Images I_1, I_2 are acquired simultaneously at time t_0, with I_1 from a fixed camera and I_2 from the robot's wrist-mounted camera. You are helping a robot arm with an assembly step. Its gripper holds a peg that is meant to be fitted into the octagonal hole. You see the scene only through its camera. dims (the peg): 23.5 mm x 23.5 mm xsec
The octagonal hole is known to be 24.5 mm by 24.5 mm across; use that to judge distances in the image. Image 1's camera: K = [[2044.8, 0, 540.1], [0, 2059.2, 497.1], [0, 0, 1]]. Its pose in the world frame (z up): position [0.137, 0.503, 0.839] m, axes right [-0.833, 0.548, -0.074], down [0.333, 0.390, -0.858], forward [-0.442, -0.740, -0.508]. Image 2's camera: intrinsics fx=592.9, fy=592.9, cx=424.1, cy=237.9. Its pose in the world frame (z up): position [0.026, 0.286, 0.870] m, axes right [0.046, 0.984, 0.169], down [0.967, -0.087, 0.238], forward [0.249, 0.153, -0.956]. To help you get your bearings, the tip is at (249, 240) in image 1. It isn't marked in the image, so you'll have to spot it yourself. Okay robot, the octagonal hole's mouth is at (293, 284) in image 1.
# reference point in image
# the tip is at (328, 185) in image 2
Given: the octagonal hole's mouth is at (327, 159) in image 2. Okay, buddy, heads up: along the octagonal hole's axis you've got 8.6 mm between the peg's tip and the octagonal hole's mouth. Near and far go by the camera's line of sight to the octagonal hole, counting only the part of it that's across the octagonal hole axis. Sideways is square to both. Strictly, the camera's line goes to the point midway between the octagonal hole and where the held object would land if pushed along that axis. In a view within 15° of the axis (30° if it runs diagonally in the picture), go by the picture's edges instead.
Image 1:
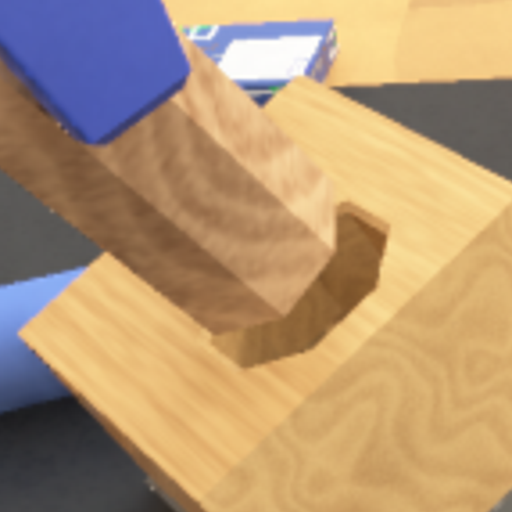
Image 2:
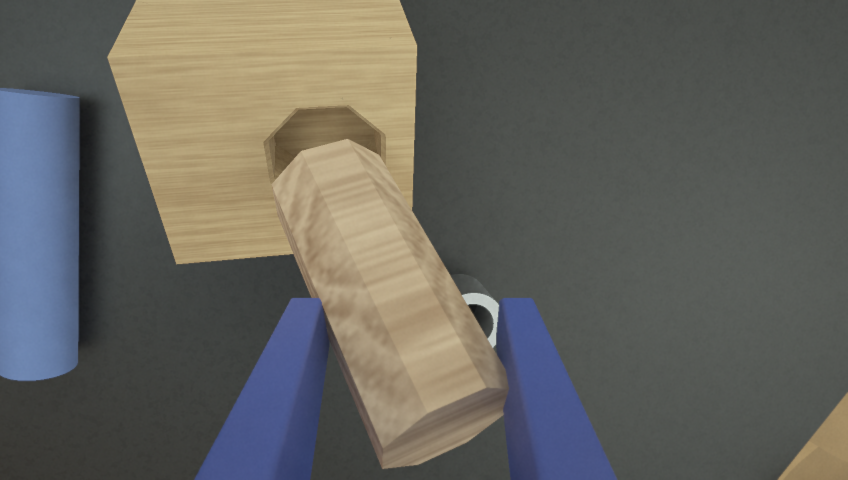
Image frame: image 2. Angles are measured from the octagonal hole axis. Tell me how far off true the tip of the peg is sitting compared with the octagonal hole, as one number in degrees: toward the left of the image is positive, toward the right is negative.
16°
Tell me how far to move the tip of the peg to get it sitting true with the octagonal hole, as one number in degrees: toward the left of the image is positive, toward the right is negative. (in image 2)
-16°
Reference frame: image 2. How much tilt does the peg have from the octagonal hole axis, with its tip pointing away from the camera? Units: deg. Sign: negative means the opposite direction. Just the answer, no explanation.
-10
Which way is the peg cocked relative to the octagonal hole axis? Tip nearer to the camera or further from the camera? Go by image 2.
Nearer
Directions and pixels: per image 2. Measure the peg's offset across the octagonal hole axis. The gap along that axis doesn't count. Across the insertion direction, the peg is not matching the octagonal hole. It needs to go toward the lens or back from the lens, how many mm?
Toward the lens, 0.9 mm.
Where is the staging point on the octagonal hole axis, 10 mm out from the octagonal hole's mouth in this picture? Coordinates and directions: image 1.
(249, 228)
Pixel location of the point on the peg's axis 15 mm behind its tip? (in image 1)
(182, 181)
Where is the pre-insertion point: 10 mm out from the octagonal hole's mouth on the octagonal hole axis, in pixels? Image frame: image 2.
(329, 185)
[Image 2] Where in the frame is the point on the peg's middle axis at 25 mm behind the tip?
(372, 273)
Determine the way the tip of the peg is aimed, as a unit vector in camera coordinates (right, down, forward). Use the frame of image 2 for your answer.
[-0.43, -0.73, 0.54]
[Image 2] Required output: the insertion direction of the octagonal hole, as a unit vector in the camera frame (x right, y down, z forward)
[-0.17, -0.66, 0.73]
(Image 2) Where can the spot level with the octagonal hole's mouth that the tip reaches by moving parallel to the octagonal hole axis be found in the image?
(326, 162)
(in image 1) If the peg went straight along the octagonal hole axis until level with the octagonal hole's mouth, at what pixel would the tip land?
(287, 288)
